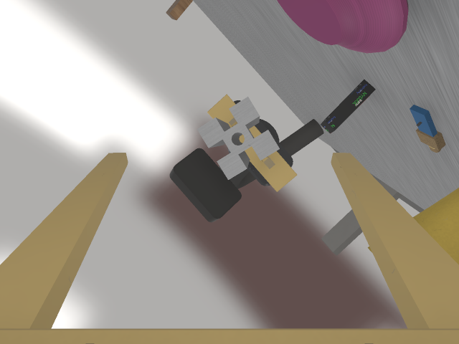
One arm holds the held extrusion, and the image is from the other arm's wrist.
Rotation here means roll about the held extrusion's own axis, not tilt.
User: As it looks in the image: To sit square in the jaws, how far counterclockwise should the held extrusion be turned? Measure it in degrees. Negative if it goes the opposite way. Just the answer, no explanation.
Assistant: 10
